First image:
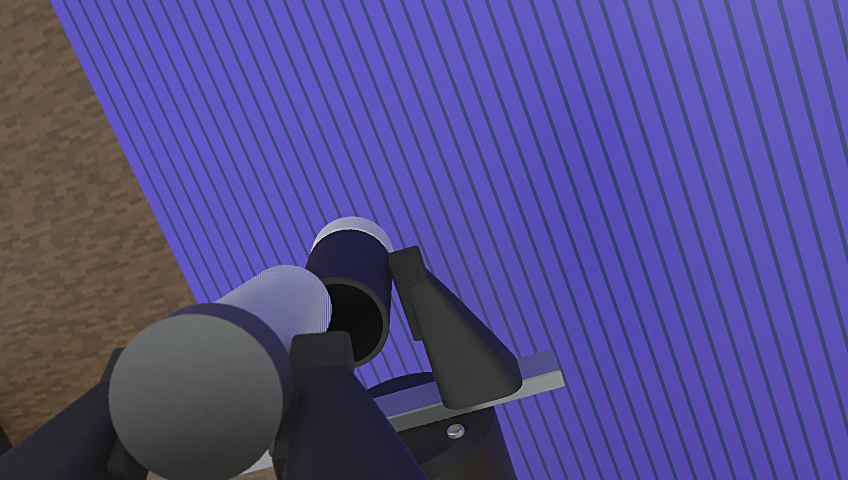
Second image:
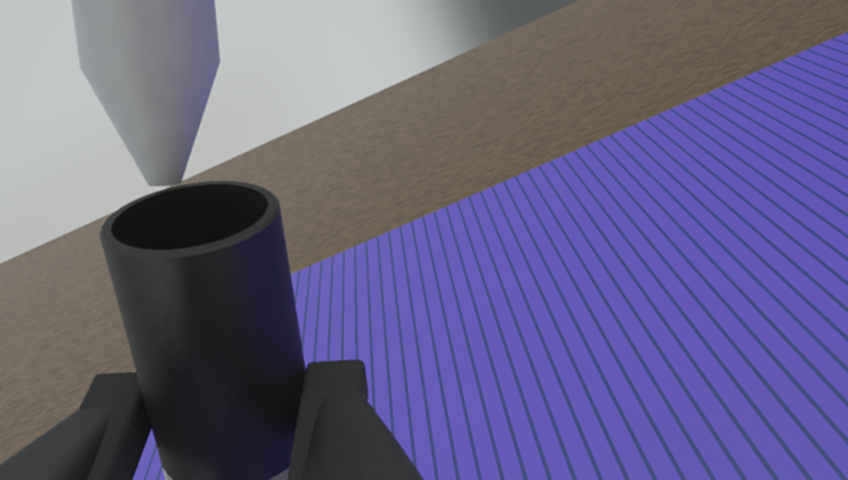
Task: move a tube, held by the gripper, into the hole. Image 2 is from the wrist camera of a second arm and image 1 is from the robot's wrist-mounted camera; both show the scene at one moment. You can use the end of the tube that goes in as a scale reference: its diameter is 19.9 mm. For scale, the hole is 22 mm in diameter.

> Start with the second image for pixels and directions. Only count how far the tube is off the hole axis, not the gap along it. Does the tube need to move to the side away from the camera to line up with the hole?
No

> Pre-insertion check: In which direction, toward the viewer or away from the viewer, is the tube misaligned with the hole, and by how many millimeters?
Away from the viewer, 11.9 mm

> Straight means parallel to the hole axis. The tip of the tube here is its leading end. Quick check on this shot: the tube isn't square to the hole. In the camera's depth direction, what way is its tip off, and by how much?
Toward the camera, 10.9°

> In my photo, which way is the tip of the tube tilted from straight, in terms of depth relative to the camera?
Toward the camera

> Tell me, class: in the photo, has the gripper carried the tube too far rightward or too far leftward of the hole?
It has carried it too far leftward.

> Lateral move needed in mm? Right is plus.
2.7 mm

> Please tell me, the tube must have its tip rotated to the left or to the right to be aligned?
To the right.

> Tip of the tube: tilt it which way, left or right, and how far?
5.9° to the right

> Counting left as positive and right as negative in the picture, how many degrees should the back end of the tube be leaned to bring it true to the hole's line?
5.9°
